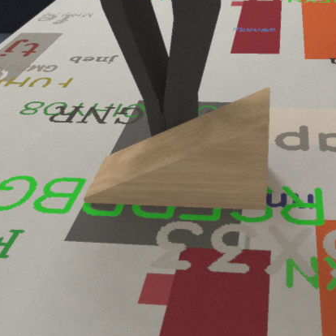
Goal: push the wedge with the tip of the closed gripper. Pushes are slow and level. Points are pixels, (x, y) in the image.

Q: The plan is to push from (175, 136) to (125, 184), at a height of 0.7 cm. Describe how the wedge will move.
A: It slides, and turns counterclockwise by about 40° (seen from above).
